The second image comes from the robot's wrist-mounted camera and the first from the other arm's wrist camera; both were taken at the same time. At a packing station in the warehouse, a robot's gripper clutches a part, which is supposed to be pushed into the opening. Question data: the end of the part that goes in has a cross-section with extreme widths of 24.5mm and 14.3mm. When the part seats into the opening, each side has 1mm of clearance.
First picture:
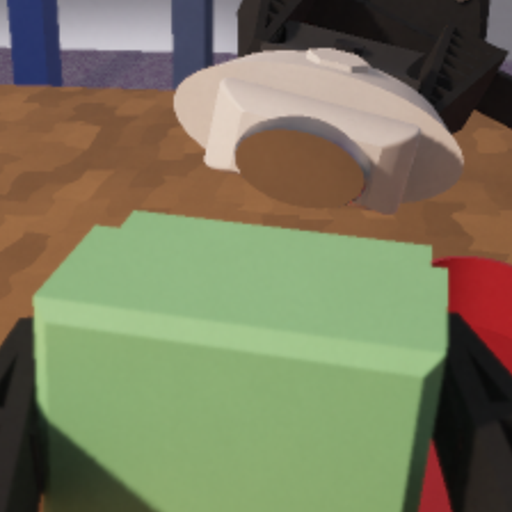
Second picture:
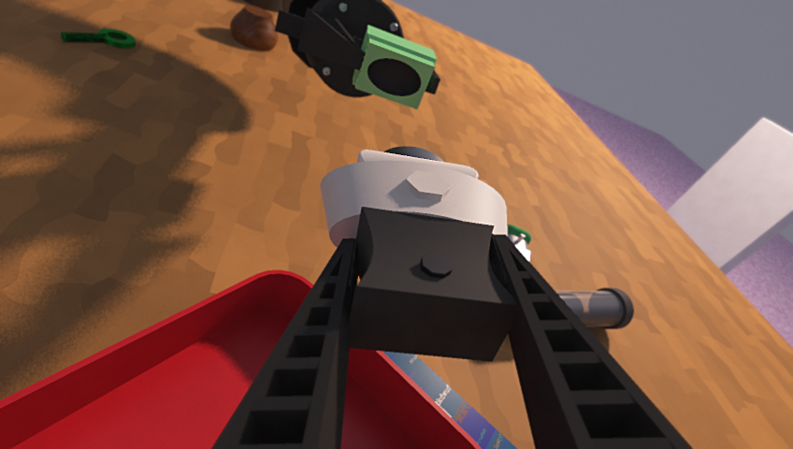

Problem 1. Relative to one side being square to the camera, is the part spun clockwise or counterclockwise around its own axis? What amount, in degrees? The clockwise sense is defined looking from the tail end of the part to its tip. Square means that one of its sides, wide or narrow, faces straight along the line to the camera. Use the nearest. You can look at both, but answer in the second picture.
18° clockwise
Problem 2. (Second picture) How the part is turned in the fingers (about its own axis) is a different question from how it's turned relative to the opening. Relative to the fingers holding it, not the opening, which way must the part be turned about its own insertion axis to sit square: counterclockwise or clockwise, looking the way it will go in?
Counterclockwise
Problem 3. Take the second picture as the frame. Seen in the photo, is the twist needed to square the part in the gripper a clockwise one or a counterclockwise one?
It's a counterclockwise twist.
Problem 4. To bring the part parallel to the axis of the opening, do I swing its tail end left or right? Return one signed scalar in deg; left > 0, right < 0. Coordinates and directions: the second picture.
0
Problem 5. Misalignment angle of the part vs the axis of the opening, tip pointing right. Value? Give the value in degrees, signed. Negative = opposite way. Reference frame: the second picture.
0
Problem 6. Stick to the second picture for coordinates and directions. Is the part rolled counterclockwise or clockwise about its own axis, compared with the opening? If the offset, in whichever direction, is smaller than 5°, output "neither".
counterclockwise
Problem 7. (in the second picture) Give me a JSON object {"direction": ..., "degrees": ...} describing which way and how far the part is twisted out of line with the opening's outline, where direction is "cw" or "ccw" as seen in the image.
{"direction": "ccw", "degrees": 9}
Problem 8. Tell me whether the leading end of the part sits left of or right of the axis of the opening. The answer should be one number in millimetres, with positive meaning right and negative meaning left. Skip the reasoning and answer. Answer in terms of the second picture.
2.9
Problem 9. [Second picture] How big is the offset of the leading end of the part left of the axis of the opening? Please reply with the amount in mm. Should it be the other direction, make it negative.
-2.9
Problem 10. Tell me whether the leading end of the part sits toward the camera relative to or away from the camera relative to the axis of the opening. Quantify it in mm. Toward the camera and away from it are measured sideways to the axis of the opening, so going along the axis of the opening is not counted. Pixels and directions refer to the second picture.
8.2 mm away
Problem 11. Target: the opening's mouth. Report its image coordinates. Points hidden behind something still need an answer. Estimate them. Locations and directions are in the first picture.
[271, 319]
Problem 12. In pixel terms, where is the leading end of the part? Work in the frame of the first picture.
[298, 169]
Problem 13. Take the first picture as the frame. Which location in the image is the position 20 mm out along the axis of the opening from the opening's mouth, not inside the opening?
[297, 250]
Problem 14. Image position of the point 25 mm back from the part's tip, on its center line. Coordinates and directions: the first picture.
[317, 130]
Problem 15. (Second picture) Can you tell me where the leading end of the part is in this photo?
[411, 164]
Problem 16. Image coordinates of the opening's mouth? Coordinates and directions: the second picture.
[394, 77]
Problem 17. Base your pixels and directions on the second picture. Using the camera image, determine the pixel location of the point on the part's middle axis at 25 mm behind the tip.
[416, 204]
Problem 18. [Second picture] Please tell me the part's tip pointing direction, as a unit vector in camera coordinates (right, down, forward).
[-0.03, -0.60, 0.80]
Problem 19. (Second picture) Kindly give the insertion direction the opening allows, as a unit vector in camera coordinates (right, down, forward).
[-0.03, -0.60, 0.80]
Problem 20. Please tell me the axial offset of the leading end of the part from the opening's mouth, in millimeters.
69.9
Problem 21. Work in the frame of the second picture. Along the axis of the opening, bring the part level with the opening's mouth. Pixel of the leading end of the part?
[402, 94]
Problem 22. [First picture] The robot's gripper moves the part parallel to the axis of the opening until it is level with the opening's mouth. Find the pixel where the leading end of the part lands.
[214, 358]
